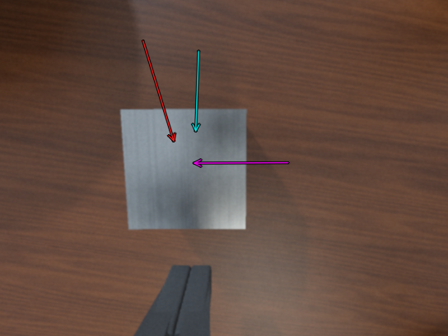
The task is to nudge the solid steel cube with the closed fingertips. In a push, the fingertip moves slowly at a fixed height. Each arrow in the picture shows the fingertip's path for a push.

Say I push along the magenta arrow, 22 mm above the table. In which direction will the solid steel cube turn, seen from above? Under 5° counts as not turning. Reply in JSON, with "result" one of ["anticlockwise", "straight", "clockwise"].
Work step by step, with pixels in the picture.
The push goes from (288, 162) to (194, 163).
In the picture, it goes mostly left.
The center of mass is at (193, 163).
The push's line passes through the center of mass.
Pushing left, through the center of mass, slides it with almost no turn.
Answer: {"result": "straight"}
